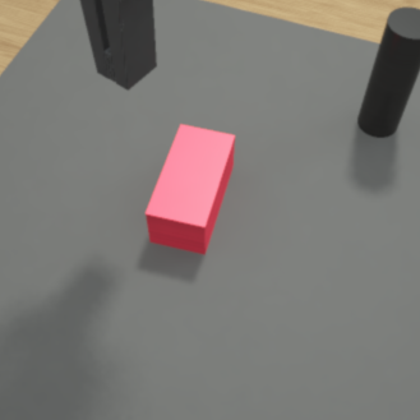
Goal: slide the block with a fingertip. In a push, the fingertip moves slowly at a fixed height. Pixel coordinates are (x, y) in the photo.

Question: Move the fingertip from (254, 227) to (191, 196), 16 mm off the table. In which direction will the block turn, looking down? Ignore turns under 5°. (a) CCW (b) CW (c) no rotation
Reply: b
